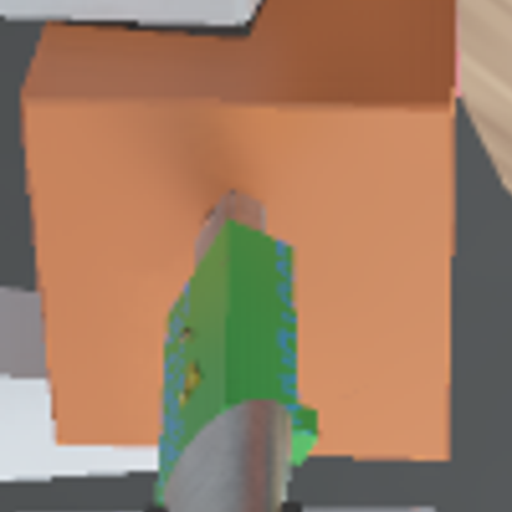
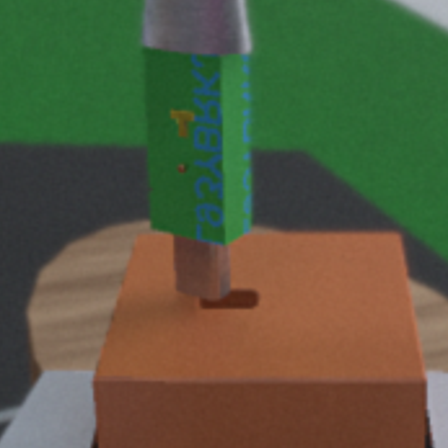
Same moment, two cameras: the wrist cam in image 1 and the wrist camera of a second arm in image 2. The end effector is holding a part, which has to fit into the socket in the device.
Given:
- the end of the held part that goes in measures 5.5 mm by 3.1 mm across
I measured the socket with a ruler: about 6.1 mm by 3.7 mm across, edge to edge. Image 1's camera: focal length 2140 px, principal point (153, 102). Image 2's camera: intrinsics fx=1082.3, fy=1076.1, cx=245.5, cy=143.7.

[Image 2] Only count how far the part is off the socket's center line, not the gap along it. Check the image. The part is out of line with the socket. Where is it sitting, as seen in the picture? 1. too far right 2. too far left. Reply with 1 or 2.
2
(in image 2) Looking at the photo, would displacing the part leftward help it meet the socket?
No
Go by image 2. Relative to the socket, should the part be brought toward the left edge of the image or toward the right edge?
It should be brought toward the right edge.
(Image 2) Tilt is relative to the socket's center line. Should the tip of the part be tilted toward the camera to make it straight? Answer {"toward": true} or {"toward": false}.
{"toward": false}
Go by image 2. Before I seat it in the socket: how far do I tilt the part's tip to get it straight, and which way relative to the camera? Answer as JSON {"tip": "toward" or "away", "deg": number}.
{"tip": "away", "deg": 5}
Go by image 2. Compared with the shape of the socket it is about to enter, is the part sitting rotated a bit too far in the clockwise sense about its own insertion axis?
Yes
